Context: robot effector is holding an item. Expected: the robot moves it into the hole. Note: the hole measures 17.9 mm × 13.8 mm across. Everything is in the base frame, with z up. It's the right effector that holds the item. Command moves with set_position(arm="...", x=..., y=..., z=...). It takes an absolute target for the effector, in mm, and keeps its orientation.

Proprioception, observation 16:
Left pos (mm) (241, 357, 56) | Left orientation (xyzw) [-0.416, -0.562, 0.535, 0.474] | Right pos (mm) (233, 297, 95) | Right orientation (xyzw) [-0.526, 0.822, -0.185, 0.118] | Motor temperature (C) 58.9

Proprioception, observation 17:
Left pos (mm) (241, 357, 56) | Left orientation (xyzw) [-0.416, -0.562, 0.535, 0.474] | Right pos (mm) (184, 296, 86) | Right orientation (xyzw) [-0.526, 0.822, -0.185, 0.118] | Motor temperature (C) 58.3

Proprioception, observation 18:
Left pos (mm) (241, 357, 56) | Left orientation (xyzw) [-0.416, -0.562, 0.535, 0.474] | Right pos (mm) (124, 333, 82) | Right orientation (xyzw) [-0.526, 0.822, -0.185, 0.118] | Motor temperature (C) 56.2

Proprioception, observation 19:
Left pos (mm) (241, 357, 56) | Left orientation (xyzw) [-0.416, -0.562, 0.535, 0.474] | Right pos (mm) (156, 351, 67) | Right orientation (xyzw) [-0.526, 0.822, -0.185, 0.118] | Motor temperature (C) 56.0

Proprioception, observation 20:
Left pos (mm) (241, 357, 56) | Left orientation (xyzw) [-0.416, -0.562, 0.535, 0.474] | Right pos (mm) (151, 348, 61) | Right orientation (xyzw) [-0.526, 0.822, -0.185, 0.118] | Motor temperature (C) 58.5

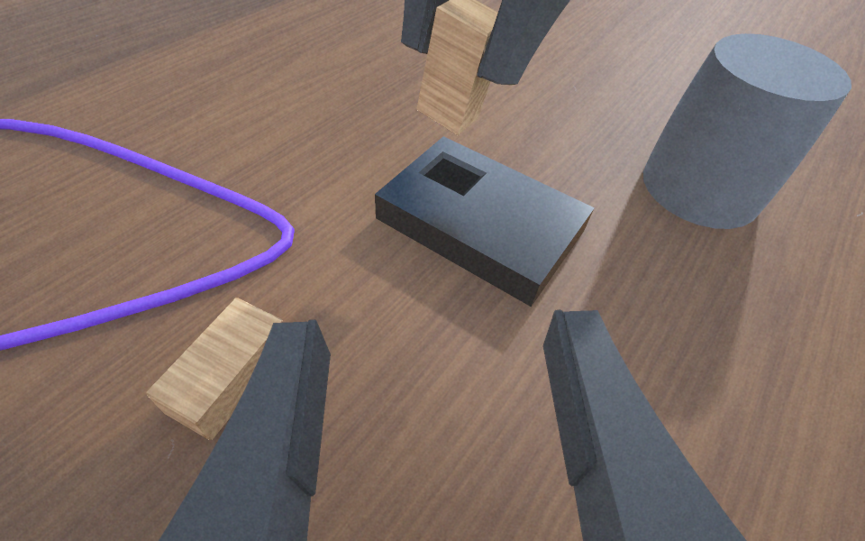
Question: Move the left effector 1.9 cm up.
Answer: set_position(arm="left", x=241, y=357, z=75)
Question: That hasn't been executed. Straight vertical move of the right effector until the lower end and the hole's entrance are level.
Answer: set_position(arm="right", x=151, y=348, z=33)
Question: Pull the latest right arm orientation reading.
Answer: [-0.526, 0.822, -0.185, 0.118]
